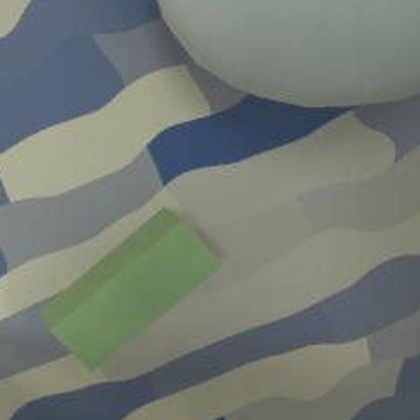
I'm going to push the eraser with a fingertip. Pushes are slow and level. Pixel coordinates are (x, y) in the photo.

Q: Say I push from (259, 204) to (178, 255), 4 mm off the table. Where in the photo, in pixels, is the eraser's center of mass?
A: (127, 289)

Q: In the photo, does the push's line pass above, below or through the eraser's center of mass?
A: Through it

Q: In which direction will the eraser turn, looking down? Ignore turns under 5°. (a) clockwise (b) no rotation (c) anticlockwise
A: b
